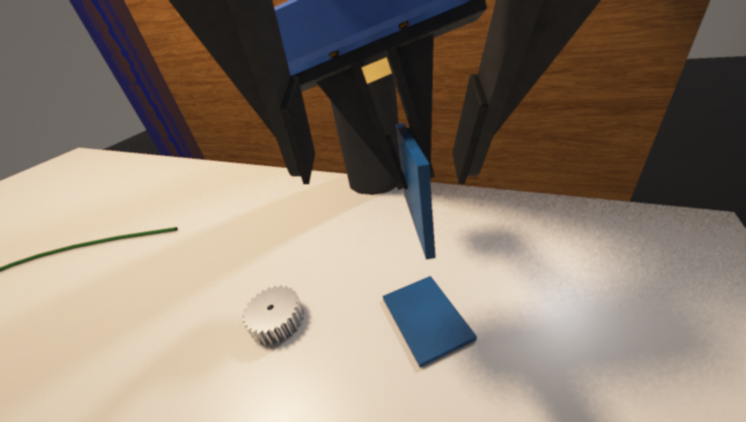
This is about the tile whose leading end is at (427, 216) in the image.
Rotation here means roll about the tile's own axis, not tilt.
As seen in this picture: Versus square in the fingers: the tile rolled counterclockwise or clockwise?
Clockwise
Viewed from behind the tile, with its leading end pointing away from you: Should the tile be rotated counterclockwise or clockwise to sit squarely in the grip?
Clockwise
